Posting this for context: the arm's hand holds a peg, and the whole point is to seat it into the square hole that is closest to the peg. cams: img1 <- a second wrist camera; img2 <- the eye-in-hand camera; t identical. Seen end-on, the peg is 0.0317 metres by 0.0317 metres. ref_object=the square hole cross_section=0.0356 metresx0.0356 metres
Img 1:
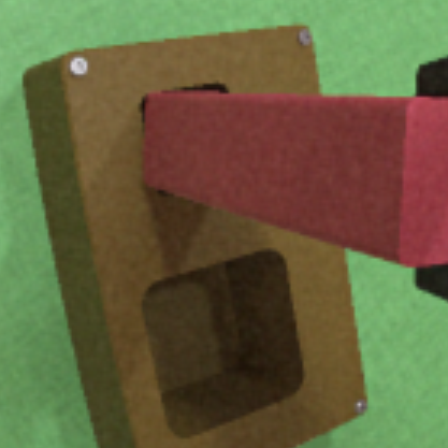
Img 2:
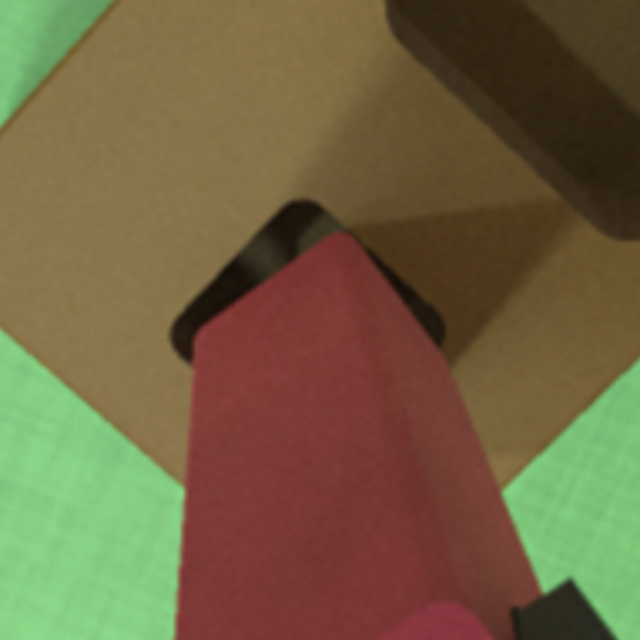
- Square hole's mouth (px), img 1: (192, 138)
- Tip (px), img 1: (187, 139)
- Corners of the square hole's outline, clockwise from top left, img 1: (138, 94), (227, 80), (243, 178), (155, 198)
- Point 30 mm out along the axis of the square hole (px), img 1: (236, 135)
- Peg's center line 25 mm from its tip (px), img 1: (219, 144)
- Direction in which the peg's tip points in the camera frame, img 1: [-0.51, -0.01, 0.86]
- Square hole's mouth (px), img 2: (307, 333)
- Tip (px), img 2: (322, 356)
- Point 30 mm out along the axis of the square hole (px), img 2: (294, 393)
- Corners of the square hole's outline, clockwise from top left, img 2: (300, 185), (458, 330), (313, 475), (156, 337)
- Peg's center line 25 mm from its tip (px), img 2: (332, 407)
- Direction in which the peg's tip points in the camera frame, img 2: [-0.07, -0.24, 0.97]
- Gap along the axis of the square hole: 0.0038 m
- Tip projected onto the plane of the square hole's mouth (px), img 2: (324, 349)
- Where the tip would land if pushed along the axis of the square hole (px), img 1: (182, 139)
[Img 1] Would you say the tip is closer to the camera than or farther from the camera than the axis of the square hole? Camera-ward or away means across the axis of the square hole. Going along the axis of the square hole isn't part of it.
Closer
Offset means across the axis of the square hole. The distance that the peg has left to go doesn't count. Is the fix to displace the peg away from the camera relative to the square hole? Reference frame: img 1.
Yes
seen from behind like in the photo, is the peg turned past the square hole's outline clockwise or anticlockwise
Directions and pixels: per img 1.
clockwise
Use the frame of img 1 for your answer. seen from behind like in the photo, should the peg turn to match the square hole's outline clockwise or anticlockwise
anticlockwise
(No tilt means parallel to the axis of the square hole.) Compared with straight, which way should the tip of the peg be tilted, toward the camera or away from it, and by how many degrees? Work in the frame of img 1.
Toward the camera, 4°
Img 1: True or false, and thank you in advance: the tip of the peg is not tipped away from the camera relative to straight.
False
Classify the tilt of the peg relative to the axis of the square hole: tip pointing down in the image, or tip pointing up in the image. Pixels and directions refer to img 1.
Up
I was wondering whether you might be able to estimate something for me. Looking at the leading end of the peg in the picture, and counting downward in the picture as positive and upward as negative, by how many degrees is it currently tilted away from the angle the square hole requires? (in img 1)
-5°
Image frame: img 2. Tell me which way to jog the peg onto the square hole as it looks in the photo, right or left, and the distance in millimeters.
Left, 3.2 millimeters
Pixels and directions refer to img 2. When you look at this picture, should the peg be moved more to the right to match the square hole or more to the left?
left
